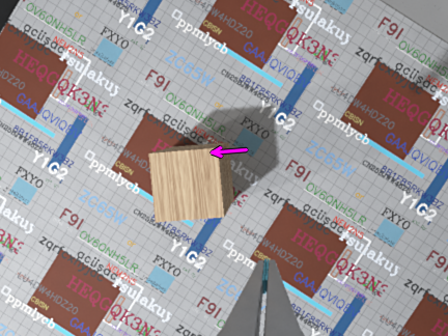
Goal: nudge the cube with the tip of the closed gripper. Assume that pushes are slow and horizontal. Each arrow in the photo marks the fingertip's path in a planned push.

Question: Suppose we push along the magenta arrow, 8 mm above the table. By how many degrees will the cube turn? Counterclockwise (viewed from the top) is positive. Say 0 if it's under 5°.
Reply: 25
